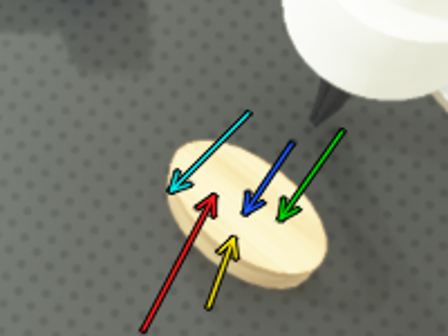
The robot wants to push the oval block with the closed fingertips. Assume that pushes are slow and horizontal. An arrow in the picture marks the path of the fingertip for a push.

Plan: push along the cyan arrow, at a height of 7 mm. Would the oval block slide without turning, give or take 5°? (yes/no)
no
